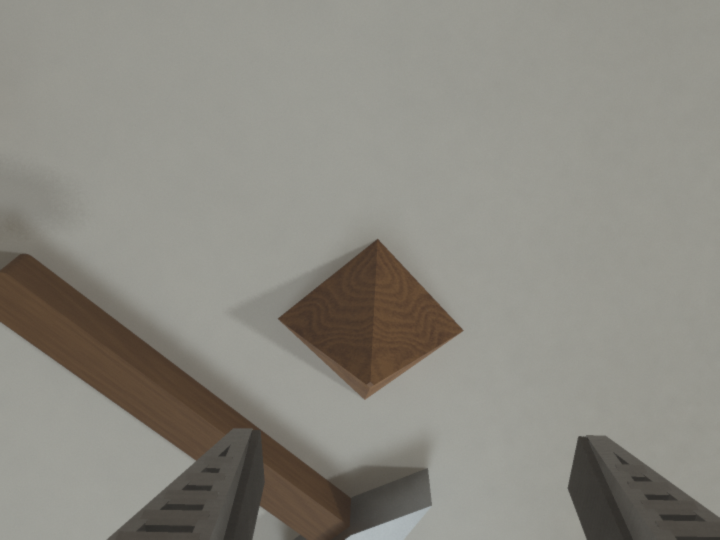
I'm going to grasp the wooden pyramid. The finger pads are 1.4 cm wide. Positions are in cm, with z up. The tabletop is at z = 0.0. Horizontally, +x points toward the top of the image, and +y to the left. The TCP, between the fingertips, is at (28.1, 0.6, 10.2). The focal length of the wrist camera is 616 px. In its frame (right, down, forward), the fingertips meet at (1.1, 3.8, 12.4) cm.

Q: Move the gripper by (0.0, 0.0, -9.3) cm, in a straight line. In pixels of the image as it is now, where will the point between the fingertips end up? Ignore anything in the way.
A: (399, 262)

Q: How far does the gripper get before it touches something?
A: All the way
